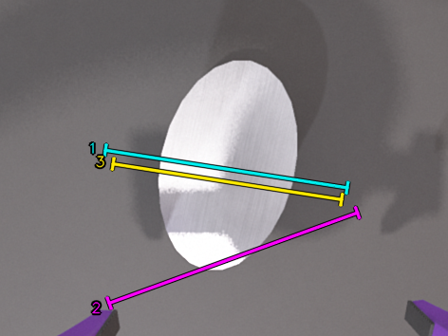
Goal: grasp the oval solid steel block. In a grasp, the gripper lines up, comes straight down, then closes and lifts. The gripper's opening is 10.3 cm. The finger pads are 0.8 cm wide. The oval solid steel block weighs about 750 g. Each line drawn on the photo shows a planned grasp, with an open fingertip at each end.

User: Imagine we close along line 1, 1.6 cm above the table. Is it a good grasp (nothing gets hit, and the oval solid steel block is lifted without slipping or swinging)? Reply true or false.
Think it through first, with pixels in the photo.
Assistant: Open fingertips: [105, 150] and [347, 187]
Way in: clear.
The fingers overlap it by 1.7 cm from their tips.
Width at the pads: 4.7 cm
Once gripped, the pads press on it head-on.
Weight: about 750 g
Center of mass: [228, 164], 0.1 cm horizontally from the middle of where it's gripped
The pads can hold that.
Answer: true
